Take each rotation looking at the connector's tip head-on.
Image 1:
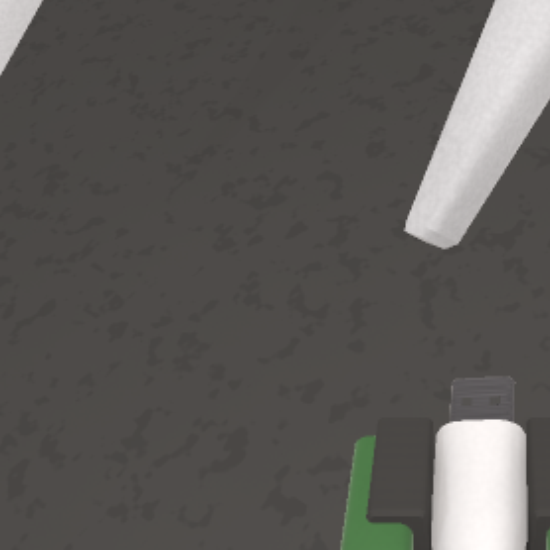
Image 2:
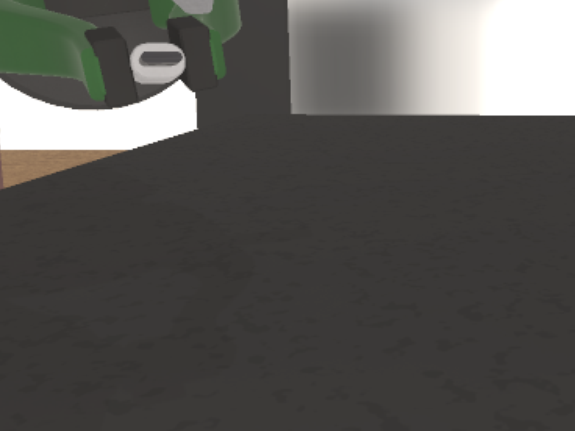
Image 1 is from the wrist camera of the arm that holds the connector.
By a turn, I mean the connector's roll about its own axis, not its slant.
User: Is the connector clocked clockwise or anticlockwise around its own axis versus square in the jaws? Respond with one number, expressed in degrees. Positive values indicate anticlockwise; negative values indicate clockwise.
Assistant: -10

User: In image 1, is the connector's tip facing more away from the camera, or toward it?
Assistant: Away
